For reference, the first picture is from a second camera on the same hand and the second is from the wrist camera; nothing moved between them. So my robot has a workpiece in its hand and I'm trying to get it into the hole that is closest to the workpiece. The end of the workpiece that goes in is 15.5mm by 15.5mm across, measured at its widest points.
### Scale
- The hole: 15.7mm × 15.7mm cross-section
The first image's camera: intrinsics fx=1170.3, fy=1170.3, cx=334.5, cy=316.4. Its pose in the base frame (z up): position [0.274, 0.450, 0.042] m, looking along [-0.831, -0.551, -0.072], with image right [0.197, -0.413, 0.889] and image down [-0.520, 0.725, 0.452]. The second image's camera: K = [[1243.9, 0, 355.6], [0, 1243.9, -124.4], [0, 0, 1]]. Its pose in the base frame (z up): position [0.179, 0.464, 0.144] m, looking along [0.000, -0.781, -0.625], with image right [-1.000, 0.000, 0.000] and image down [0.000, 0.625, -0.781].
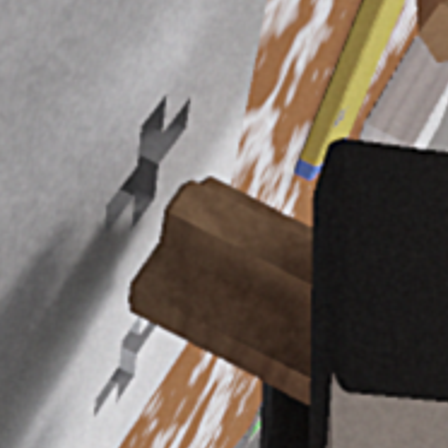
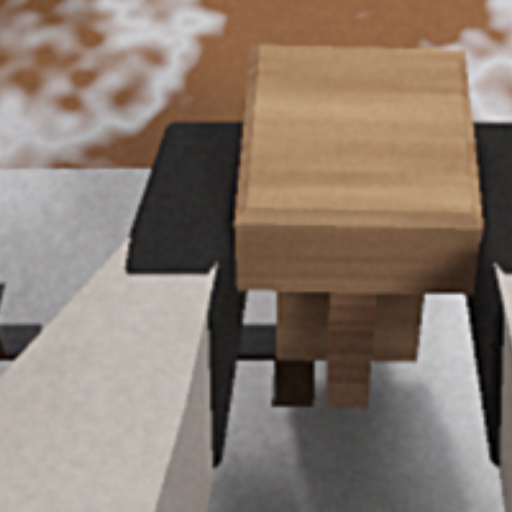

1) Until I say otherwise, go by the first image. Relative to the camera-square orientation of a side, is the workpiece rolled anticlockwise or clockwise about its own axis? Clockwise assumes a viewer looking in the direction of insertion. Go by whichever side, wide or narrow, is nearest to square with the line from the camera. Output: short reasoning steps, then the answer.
Across its leading end, its midline runs from (128, 291) to (198, 190)
Square to the camera, that would run from (131, 303) to (197, 174)
So it's rolled about 33° clockwise
=> clockwise

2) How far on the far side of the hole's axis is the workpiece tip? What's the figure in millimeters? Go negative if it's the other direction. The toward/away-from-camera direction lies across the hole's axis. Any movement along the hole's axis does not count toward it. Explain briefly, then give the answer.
The first image: leading end at (164, 238), hole at (148, 164)
The second image: leading end at (347, 346), hole at (295, 342)
Let g be the gap along the axis, d the offset away from the first image's camera, and s the offset downward in the first image
s ≈ 5.6 mm
In the first image it looks 4.5 mm out along the axis: 0.96 g + 0.27 d - 0.01 s = 4.5
In the second image it looks 5.8 mm across the axis (right is positive): 0.87 d + 0.49 s = 5.8
Solving: g = 3.8 mm, d = 3.5 mm
=> +3.5

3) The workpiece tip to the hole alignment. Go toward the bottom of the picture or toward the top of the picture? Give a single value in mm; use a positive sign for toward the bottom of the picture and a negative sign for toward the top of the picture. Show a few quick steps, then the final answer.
Leading end at (164, 238), hole at (148, 164)
Gap along the axis ≈ 3.8 mm
Pushed straight in, it lands at (130, 221)
Its miss has a component of 58.7 px toward the bottom of the picture
Scale that way ≈ 10.4 px/mm
Offset = 58.7 / 10.4 = 5.6 mm
=> -5.6

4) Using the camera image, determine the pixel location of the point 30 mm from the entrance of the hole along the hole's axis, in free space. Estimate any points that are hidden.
(432, 307)

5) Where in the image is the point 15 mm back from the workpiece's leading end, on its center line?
(301, 309)

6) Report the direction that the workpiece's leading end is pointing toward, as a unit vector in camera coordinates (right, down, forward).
[-0.89, -0.46, 0.03]

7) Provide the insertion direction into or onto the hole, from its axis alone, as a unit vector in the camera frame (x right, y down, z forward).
[-0.89, -0.45, 0.07]

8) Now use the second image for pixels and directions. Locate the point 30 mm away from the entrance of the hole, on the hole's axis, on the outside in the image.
(286, 179)

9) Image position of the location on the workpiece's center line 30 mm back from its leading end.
(356, 174)

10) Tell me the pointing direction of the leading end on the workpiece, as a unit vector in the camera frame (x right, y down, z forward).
[-0.03, 0.79, 0.61]

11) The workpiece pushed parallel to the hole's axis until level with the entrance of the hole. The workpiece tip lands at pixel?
(347, 364)
